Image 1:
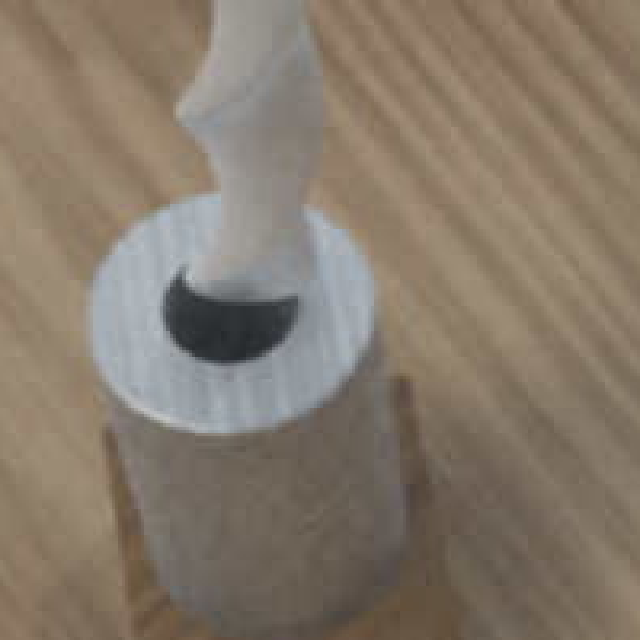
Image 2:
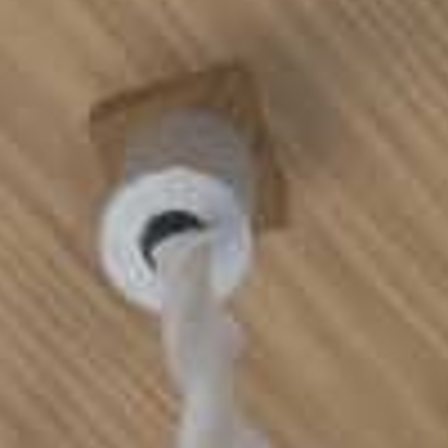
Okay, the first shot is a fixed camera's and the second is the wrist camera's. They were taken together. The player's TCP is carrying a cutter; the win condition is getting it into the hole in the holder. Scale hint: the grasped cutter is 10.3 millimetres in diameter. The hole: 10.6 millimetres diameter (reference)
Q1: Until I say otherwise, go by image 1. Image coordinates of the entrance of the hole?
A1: x=230, y=306
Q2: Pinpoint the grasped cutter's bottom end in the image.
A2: x=250, y=275
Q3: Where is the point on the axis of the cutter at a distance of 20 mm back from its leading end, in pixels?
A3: x=250, y=149
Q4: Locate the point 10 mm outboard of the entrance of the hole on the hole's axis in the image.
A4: x=214, y=231
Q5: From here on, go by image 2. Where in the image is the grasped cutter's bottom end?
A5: x=187, y=246
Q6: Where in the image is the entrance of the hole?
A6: x=175, y=244
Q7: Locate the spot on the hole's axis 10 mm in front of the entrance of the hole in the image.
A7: x=171, y=268
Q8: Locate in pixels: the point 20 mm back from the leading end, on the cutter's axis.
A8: x=200, y=316
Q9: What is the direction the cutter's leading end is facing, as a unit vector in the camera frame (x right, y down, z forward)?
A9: [-0.14, -0.41, 0.90]
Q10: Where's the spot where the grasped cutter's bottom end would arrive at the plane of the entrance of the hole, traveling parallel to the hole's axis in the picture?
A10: x=188, y=238
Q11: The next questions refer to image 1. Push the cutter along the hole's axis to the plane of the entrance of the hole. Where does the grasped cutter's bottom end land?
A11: x=255, y=299
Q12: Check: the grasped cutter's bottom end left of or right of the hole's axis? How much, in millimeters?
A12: 2 mm right
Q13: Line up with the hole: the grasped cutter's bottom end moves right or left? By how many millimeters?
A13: 2 mm left
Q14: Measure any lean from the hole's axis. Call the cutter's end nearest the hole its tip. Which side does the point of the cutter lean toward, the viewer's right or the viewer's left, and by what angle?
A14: The viewer's left, 5°
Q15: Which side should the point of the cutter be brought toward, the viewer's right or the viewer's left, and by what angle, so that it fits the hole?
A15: The viewer's right, 5°
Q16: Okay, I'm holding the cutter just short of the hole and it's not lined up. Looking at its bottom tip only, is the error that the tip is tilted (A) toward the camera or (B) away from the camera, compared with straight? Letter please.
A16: B
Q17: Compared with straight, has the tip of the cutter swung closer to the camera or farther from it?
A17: farther
